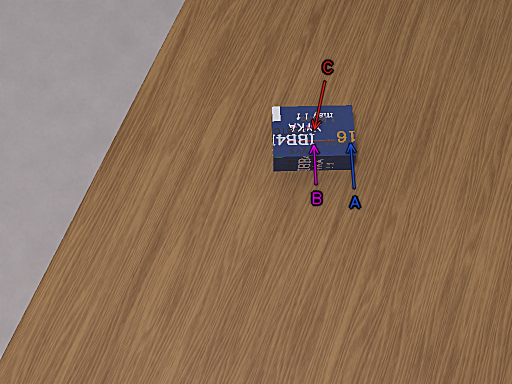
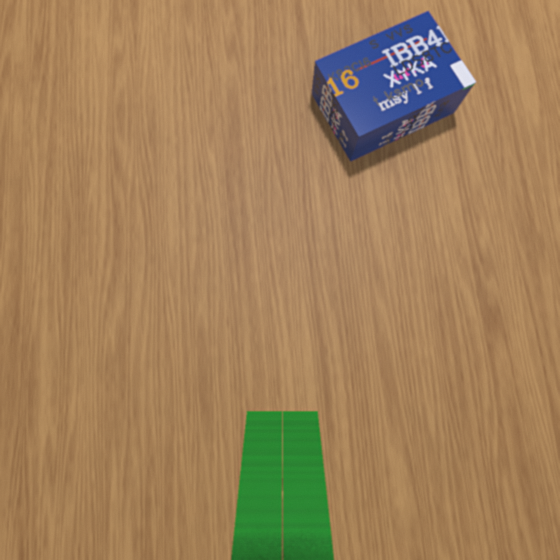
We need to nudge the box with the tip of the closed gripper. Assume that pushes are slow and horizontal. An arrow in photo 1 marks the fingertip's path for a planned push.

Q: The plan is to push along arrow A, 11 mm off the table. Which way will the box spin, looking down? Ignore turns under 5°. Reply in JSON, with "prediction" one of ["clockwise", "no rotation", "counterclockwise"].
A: {"prediction": "counterclockwise"}
